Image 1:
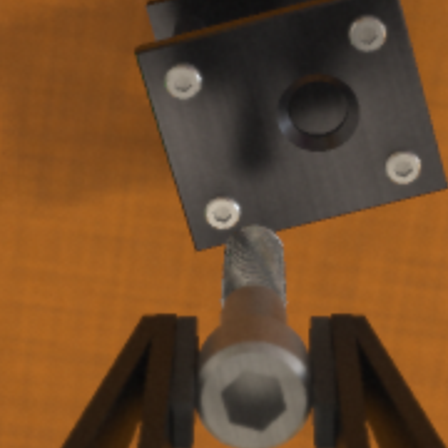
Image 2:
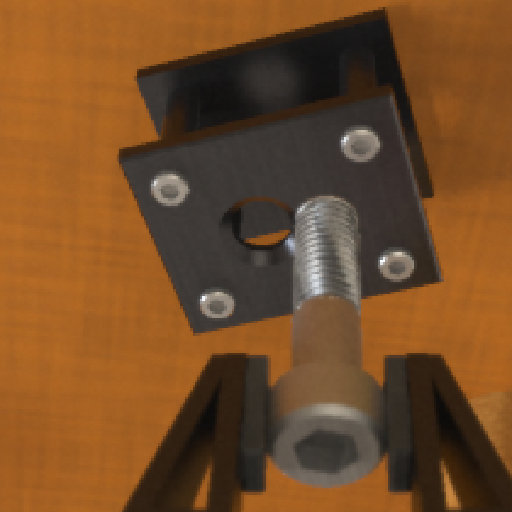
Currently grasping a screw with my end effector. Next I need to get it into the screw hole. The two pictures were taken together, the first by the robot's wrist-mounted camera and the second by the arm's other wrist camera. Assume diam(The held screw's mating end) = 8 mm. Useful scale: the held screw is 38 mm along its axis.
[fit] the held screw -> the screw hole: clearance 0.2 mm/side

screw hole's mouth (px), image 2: (261, 232)
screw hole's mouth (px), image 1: (318, 113)
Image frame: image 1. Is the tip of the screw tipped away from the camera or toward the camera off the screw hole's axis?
away
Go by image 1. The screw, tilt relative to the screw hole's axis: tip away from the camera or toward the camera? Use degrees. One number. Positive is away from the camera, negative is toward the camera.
4
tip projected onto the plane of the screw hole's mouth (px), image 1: (253, 200)
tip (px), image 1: (253, 252)
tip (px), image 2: (326, 220)
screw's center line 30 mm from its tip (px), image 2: (326, 397)
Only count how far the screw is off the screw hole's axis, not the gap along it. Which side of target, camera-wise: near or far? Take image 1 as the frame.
Far.
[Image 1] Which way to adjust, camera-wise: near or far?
Near.
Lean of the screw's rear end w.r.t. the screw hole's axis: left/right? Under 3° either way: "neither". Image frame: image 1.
neither
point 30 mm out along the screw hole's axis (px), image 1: (329, 207)
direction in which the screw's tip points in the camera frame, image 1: [0.00, -0.17, 0.99]
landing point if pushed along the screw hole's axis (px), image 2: (326, 150)
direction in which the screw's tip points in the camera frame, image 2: [0.00, -0.68, 0.74]
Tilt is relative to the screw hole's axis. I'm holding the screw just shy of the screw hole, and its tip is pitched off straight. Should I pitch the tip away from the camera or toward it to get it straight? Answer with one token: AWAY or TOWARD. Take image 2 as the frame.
AWAY
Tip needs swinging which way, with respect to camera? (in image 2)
Away from the camera.
